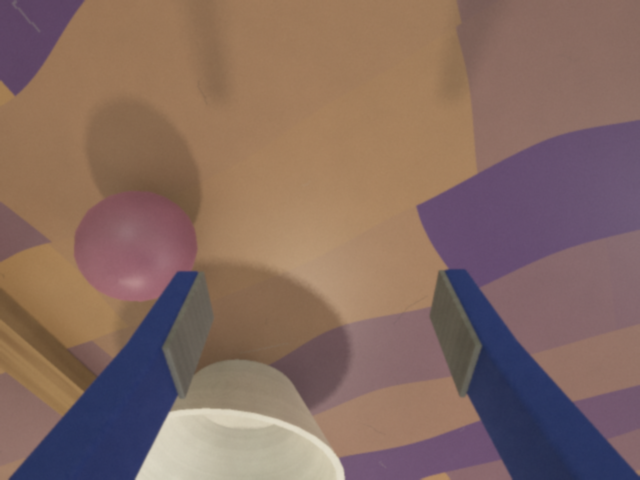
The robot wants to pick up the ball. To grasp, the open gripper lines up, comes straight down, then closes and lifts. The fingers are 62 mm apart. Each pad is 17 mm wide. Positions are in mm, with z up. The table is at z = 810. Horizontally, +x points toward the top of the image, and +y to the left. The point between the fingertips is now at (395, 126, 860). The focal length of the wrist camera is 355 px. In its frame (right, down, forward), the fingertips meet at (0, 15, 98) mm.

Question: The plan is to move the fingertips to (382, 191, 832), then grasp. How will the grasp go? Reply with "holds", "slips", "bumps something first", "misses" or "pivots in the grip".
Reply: holds

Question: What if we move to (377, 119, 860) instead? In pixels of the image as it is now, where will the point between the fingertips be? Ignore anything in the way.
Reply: (345, 339)

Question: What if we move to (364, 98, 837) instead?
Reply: (396, 318)
